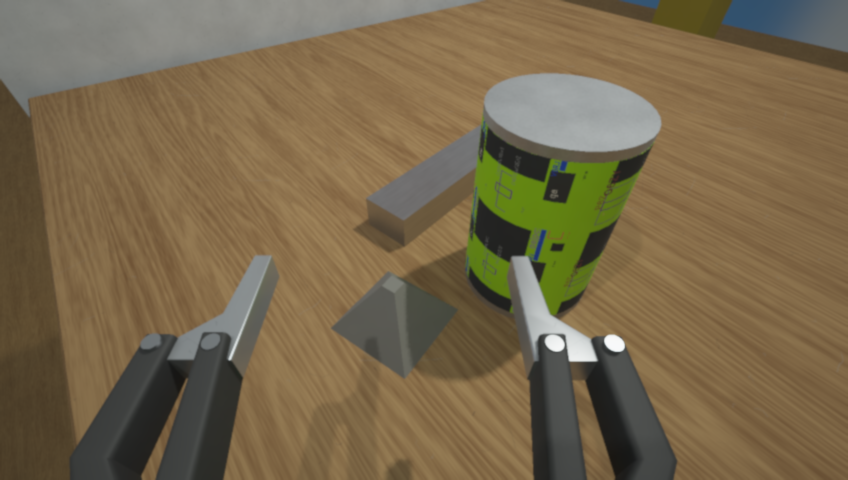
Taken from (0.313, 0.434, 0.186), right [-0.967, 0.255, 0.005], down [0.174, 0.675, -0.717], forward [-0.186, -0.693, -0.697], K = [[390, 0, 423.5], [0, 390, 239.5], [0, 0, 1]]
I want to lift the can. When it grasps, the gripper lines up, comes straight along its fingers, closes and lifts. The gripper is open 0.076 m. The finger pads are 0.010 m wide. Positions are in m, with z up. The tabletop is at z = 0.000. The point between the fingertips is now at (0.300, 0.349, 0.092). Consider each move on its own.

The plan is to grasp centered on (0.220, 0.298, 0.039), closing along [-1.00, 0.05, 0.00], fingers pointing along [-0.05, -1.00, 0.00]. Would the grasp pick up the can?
No

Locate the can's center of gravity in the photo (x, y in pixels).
(542, 204)

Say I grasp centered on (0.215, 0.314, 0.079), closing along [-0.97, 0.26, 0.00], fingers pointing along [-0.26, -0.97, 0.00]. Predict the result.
It slips out as the fingers close.
